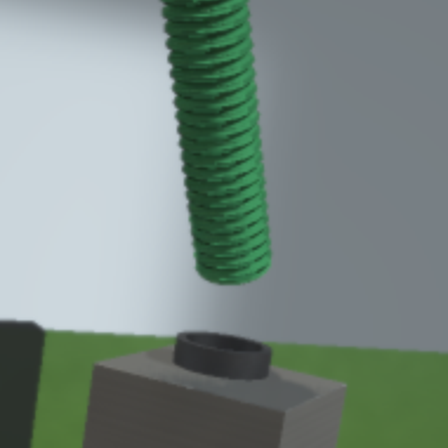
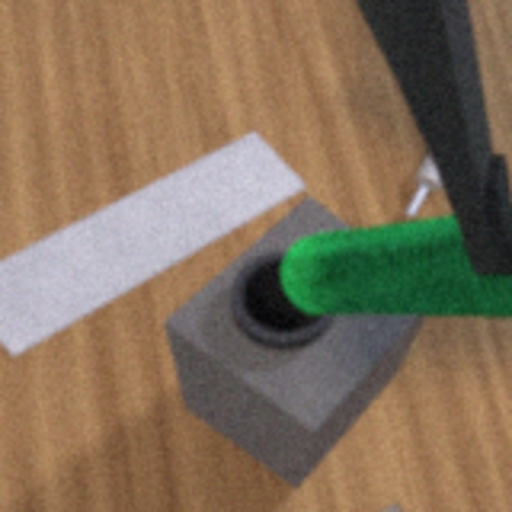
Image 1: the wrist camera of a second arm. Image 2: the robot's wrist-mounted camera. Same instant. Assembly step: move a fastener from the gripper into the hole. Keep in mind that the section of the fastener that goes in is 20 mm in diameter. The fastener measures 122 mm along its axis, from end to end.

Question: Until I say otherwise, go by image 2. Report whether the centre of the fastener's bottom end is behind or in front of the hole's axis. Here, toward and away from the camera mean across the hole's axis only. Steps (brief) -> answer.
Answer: Image 2: tip at [320, 273], hole at [286, 295]
Image 1: tip at [234, 266], hole at [224, 342]
Let g be the gap along the axis, d the offset away from image 2's camera, and s the offset to the right in image 2
s ≈ 7.3 mm
In image 2 it looks 5.9 mm out along the axis: 0.38 g + 0.92 d - 0.04 s = 5.9
In image 1 it looks 19.5 mm out along the axis: 0.98 g + 0.03 d - 0.18 s = 19.5
Solving: g = 21.3 mm, d = -2.1 mm
So: in front

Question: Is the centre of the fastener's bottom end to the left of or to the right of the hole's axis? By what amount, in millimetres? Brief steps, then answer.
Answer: Tip at [320, 273], hole at [286, 295]
Gap along the axis ≈ 21.1 mm
Pushed straight in, it lands at [314, 305]
Its miss has a component of 29.9 px to the right
Scale that way ≈ 4.12 px/mm
Offset = 29.9 / 4.12 = 7.3 mm
So: 7.3 mm right

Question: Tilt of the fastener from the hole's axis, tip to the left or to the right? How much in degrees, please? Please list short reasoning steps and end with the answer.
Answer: Tip at [320, 273]
50 mm back along its center line: [431, 267]
If it were straight, that would be at [341, 168]
The difference has a component of 103.1 px to the right
At about 5.39 px/mm, that's 103.1 / 5.39 = 19.1 mm
Its rear end leans asin(19.1 / 50) = 22° that way, so its tip points to the left
So: 22 deg left

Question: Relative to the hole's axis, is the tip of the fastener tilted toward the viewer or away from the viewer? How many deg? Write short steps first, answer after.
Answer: Tip at [320, 273]
50 mm back along its center line: [431, 267]
If it were straight, that would be at [341, 168]
The difference has a component of 68.0 px toward the viewer
At about 4.52 px/mm, that's 68.0 / 4.52 = 15.0 mm
Its rear end leans asin(15.0 / 50) = 17° that way, so its tip points away from the viewer
So: 17 deg away

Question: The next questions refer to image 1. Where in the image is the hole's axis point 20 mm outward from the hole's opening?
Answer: [236, 267]

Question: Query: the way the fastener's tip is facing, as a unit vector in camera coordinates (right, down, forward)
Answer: [0.08, 0.81, 0.58]

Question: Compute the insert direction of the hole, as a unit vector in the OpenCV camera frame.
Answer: [-0.16, 0.97, 0.16]

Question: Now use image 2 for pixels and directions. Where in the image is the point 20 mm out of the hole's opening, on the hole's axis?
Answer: [289, 263]

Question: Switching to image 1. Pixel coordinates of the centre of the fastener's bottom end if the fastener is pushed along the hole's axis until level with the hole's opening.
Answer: [221, 346]

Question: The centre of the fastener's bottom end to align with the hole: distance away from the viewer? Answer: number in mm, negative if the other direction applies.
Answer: 7.5

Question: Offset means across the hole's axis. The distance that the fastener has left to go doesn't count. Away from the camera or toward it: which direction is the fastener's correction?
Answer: Away from the camera.

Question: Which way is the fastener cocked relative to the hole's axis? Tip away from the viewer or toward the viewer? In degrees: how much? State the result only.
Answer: 26 deg away

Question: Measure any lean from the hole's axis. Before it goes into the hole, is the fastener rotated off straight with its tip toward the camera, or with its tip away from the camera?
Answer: It's rotated with its tip away from the camera.
